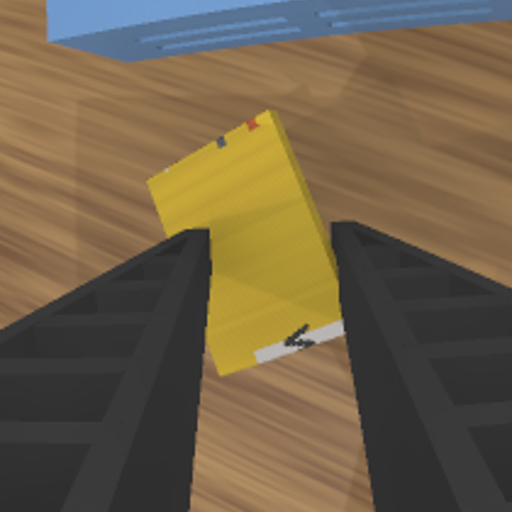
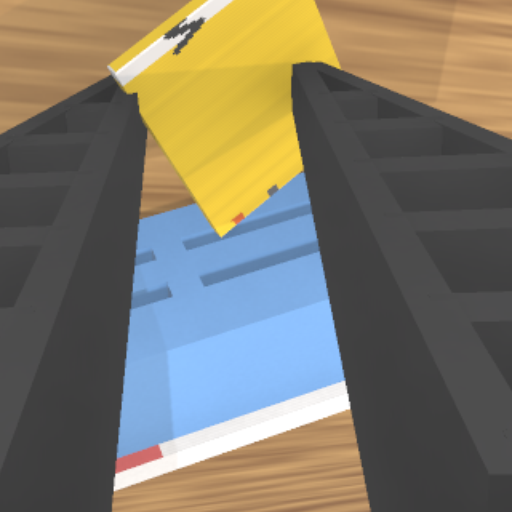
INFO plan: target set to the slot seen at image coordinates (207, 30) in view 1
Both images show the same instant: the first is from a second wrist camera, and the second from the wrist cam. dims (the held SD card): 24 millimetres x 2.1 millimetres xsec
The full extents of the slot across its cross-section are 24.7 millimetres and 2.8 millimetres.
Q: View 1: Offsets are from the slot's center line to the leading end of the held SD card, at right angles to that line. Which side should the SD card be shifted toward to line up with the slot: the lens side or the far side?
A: the far side

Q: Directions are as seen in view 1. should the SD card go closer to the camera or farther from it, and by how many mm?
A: farther from the camera, 3 mm

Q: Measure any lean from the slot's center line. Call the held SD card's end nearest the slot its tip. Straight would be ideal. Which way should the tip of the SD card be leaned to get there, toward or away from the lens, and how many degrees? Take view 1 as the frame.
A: Toward the lens, 11°

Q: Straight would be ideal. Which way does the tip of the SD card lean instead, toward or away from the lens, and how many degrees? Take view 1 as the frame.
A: Away from the lens, 11°

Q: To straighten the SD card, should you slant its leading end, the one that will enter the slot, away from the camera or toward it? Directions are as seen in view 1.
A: toward

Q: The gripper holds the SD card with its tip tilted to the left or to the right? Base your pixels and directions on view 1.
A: The tip is tilted to the left.

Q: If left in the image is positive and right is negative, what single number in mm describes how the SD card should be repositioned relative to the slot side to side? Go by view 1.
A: -1 mm

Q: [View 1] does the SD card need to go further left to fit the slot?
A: no
